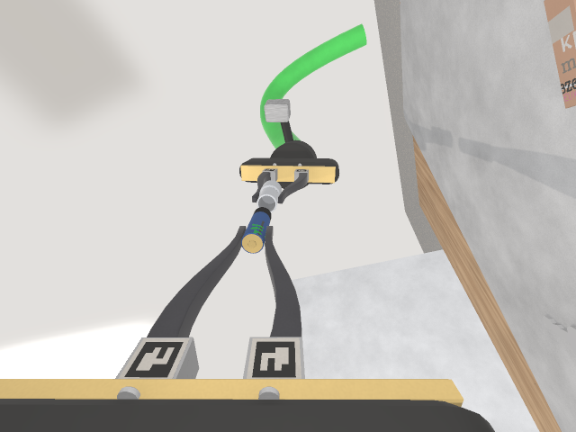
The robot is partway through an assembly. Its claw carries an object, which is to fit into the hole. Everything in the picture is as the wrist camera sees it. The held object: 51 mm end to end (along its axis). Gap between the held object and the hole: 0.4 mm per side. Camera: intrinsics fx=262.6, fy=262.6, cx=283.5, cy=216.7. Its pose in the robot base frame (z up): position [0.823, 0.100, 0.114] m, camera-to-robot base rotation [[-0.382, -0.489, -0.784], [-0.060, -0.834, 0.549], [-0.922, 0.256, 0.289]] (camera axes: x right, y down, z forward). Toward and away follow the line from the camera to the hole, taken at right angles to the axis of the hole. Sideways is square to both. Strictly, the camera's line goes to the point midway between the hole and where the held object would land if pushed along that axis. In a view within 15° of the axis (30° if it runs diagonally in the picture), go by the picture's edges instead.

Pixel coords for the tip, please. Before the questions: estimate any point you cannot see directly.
(262, 215)
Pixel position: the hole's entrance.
(266, 204)
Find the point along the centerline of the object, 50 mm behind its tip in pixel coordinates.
(252, 243)
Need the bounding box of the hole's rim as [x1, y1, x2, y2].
[258, 195, 275, 212]
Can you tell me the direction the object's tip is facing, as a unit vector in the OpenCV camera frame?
[0.05, -0.36, 0.93]
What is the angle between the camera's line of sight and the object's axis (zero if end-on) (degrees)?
22°
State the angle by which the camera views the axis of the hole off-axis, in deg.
19°
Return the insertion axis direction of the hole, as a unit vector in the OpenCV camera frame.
[0.05, -0.36, 0.93]
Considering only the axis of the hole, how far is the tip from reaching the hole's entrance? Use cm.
Hard to tell from this far: roughly 0.00 to 2.40 cm. A closer look would help.
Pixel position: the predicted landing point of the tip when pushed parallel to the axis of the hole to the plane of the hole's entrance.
(265, 207)
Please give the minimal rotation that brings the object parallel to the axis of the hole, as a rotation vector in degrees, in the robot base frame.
[0, 0, 0]
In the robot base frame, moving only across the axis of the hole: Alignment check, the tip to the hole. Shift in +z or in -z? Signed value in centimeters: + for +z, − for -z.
-0.19
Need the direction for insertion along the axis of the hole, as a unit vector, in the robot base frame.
[-0.58, 0.81, 0.13]
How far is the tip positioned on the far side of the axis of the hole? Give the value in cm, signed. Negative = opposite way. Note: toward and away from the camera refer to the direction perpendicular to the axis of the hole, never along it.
0.29
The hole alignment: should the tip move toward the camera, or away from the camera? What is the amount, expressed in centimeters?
toward, 0.29 cm
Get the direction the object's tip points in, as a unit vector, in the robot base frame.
[-0.58, 0.81, 0.13]
